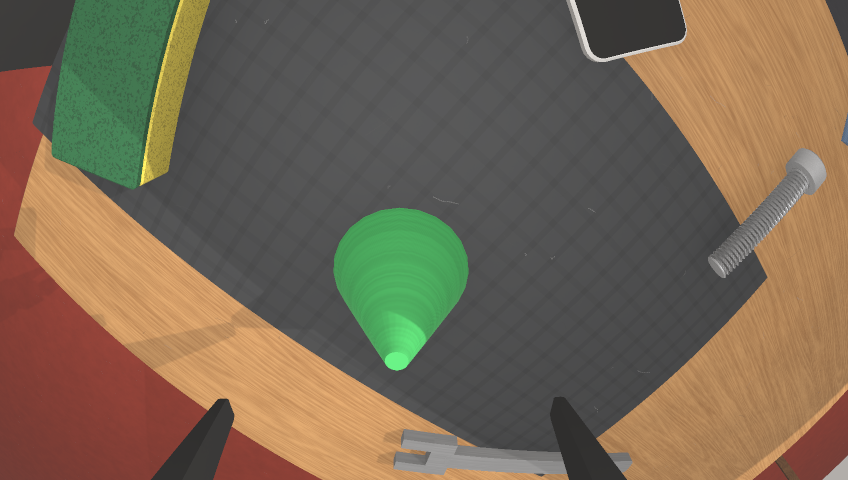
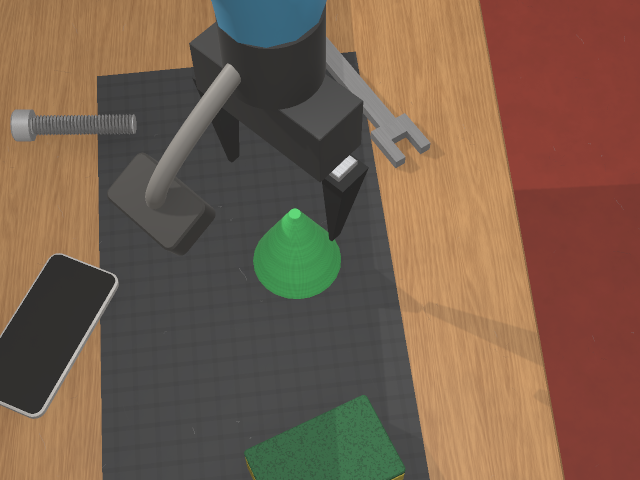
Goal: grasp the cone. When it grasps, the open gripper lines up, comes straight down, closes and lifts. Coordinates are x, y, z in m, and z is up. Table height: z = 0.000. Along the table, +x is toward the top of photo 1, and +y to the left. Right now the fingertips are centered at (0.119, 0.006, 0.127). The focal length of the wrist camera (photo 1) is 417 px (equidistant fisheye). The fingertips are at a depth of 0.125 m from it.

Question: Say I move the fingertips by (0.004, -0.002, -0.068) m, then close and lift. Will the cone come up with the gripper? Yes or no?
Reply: No

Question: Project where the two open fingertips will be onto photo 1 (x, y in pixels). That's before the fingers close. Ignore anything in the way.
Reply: (282, 297) and (515, 293)

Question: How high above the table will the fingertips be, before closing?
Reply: 0.059 m
